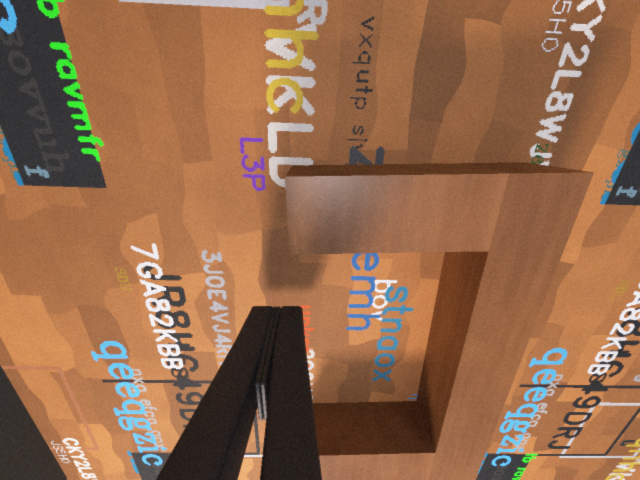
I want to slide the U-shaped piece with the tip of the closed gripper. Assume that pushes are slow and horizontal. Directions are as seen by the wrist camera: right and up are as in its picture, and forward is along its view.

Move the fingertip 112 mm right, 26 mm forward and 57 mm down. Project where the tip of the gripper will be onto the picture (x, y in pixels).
[487, 410]

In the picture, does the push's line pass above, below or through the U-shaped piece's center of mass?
Below it

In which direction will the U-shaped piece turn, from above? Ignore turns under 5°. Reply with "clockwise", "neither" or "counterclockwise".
counterclockwise
